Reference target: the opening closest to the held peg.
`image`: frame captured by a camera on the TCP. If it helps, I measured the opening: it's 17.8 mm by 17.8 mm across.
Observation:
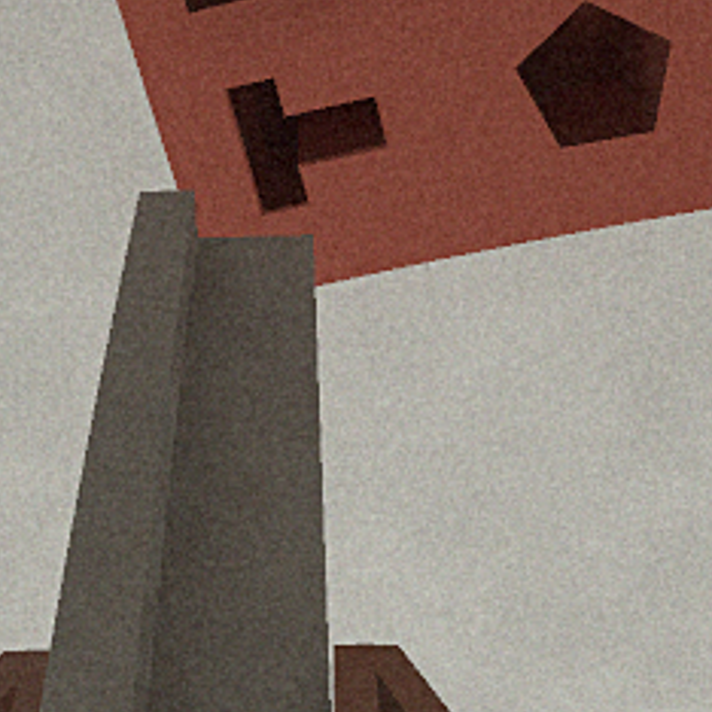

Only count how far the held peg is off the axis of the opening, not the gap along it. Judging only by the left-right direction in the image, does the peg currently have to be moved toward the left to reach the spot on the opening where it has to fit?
No

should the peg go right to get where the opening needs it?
yes

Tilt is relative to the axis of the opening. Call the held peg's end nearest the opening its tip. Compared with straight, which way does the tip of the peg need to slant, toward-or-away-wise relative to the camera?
Away from the camera

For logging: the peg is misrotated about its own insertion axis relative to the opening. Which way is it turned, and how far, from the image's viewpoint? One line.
clockwise 13 degrees

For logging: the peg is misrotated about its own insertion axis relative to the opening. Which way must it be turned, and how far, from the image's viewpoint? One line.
counterclockwise 13 degrees

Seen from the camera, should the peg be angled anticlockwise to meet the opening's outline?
Yes
